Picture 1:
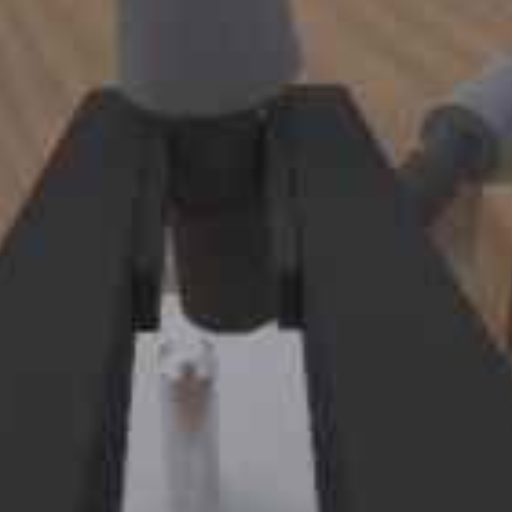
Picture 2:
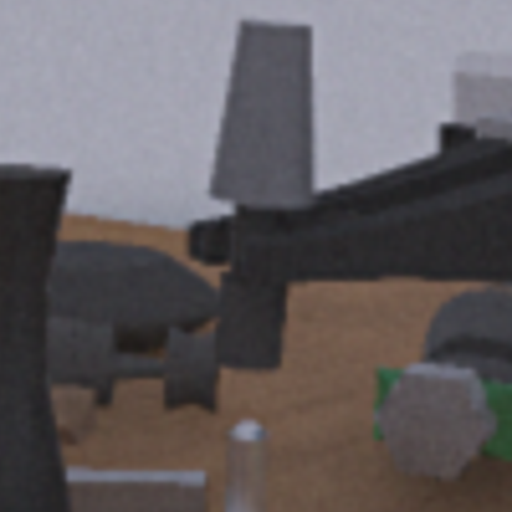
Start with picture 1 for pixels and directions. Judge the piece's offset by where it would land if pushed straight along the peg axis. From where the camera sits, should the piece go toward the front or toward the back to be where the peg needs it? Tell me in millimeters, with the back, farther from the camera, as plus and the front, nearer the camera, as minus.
+3 mm
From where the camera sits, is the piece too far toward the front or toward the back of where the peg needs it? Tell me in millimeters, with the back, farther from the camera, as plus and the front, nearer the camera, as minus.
-3 mm
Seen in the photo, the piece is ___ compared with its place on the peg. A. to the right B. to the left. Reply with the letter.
A
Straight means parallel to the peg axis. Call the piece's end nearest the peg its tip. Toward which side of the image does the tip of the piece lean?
Right
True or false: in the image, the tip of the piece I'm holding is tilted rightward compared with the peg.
True
